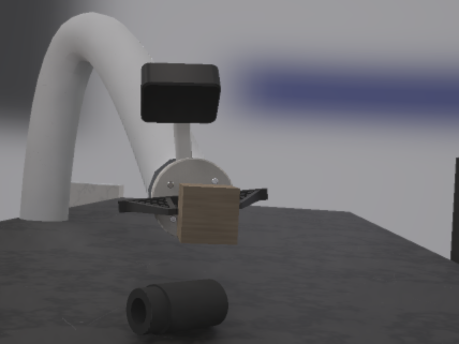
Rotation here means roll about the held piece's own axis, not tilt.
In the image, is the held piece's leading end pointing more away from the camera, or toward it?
Toward

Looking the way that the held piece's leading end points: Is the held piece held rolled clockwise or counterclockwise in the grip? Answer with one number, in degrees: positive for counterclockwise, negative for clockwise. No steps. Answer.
+7

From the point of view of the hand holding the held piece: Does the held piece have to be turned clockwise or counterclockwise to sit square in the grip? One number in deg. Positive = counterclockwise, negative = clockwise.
-7
